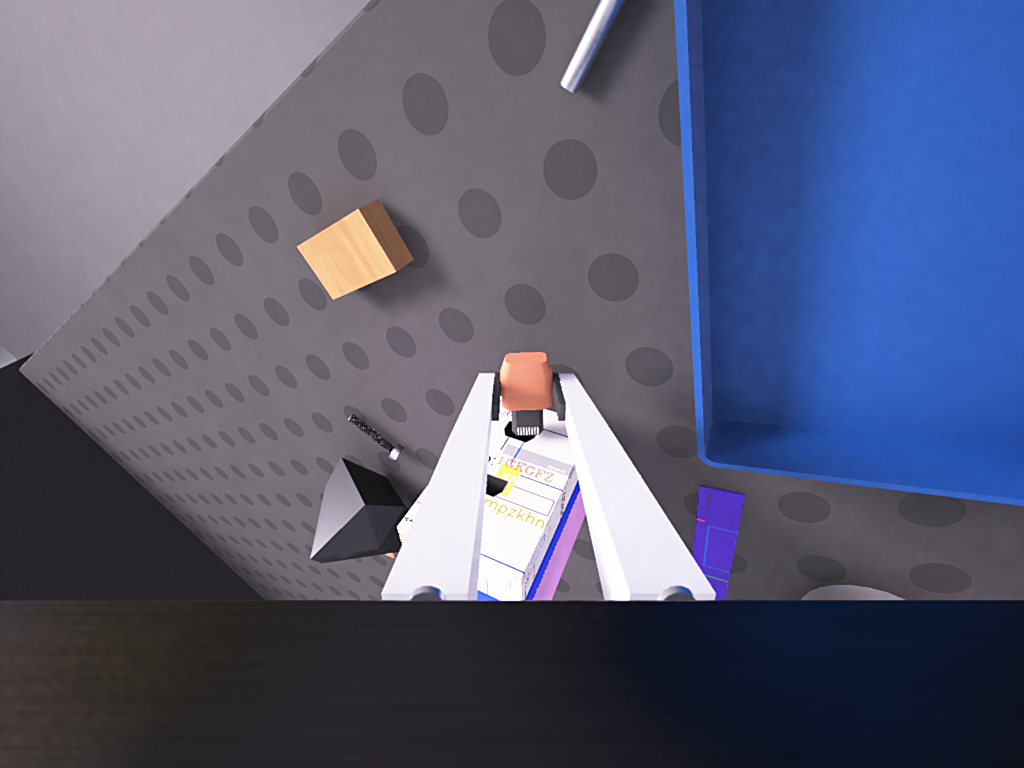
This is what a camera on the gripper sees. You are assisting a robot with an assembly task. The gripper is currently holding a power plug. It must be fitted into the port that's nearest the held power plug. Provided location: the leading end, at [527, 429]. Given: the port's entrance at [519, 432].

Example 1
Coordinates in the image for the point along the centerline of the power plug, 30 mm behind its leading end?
[525, 363]
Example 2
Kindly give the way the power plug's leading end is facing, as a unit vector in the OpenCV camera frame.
[0.04, 0.86, 0.50]
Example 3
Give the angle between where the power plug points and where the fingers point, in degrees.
81 degrees
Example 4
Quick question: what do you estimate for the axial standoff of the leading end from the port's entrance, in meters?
0.004 m
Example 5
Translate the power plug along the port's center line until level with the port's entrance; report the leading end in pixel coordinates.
[527, 436]
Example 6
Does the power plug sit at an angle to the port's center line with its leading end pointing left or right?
right
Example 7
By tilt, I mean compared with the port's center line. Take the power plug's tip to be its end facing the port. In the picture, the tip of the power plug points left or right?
right
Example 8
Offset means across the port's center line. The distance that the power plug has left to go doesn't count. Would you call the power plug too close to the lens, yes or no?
Yes
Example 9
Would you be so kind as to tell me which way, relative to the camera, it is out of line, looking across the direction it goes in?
Toward the camera
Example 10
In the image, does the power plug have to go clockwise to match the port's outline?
Yes.
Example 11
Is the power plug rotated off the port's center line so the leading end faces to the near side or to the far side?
near side
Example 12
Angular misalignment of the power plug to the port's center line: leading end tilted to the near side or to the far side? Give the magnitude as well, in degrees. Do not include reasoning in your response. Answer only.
near side, 9 degrees
